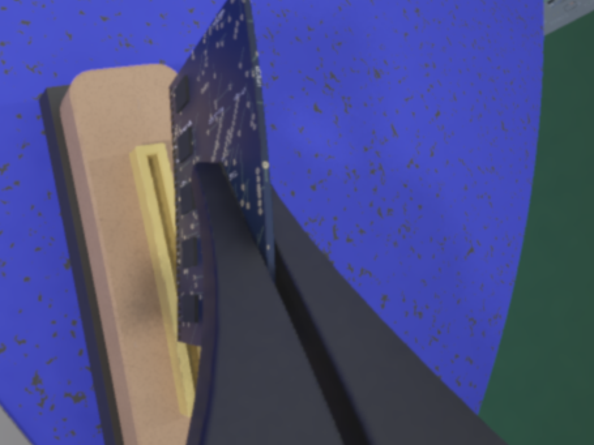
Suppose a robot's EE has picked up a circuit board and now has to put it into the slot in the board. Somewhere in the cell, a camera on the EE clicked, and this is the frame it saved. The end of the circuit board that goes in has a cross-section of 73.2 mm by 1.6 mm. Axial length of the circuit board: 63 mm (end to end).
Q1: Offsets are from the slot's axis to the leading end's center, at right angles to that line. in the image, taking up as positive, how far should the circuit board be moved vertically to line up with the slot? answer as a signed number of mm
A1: -18.8 mm

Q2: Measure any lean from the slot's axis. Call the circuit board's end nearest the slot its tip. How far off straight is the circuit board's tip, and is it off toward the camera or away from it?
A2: 6°, away from the camera

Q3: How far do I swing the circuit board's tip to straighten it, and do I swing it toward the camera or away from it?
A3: 6°, toward the camera

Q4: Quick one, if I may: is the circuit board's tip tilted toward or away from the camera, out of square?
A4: Away

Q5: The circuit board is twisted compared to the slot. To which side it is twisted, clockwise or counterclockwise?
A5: Clockwise

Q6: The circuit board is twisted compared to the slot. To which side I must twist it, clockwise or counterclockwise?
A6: Counterclockwise
